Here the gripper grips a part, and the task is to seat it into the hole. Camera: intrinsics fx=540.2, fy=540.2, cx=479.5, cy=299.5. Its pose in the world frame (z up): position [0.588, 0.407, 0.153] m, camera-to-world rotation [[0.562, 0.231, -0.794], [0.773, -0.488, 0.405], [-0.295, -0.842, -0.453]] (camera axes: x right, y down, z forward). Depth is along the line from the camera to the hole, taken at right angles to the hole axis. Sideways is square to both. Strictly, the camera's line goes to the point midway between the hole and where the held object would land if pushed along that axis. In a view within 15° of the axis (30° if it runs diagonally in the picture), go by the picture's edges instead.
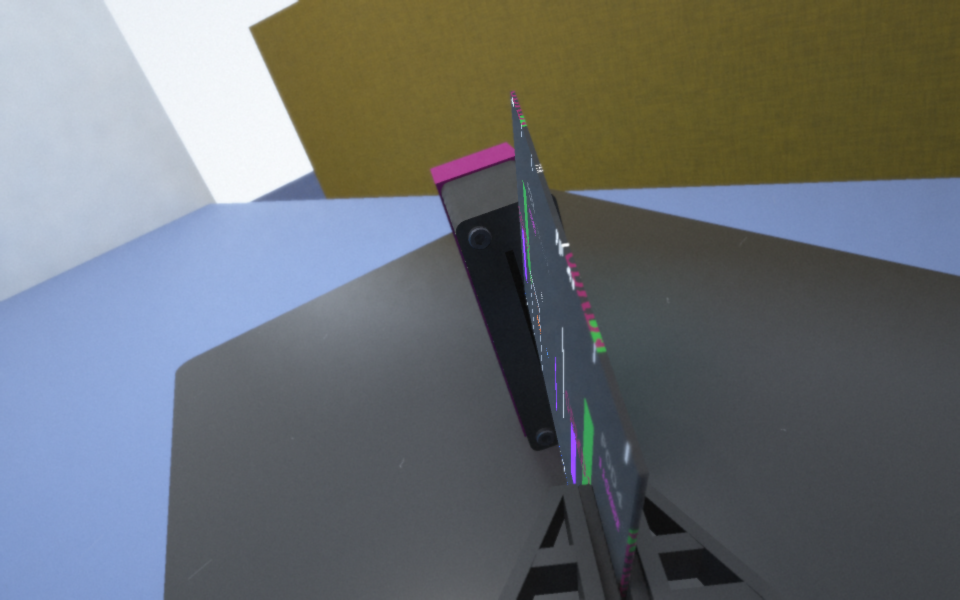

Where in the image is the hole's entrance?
(535, 337)
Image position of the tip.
(520, 205)
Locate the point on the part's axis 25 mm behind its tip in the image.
(537, 271)
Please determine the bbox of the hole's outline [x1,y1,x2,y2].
[504, 250, 561, 411]
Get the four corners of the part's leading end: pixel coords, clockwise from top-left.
(510, 97), (514, 97), (527, 287), (524, 288)
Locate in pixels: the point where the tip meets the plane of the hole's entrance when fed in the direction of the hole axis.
(512, 196)
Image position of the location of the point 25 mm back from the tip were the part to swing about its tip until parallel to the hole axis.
(548, 240)
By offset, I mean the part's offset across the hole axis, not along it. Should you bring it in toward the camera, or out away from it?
Out away from it
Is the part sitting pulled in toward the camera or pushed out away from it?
Pulled in toward the camera, 39.2 mm.
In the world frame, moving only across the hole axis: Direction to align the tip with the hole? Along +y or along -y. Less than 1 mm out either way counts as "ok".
-y
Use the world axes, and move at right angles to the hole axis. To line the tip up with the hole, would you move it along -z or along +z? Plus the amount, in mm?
-z, 41.3 mm
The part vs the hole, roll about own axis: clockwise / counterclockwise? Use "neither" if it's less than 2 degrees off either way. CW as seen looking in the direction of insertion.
Clockwise
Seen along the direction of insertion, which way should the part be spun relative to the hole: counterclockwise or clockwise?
It should be spun counterclockwise.
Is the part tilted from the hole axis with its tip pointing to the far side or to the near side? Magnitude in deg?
Near side, 12 degrees
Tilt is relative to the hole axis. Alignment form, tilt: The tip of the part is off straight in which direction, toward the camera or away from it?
The tip is off straight by 12° toward the camera.
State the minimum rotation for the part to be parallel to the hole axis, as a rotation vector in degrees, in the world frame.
[-6, -12, 8]
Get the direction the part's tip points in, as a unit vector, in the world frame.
[-0.79, 0.56, 0.24]
